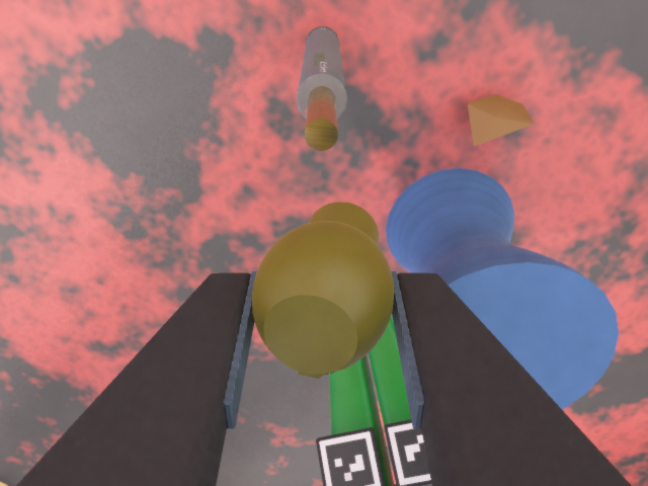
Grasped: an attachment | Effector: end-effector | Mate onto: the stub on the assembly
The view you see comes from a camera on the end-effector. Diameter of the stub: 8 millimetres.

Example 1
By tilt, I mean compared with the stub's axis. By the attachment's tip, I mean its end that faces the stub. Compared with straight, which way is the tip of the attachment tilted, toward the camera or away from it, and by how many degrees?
Away from the camera, 5°
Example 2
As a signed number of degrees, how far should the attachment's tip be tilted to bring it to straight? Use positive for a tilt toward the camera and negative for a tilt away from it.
+5°
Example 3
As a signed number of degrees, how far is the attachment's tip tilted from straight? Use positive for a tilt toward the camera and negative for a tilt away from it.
-5°
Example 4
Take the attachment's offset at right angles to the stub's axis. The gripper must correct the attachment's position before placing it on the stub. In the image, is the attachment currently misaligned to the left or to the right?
To the right
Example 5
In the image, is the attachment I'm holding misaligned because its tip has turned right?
Yes
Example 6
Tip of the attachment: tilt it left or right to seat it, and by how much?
Left by 10°
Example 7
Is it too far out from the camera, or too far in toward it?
Too far out from the camera, 10.5 mm.
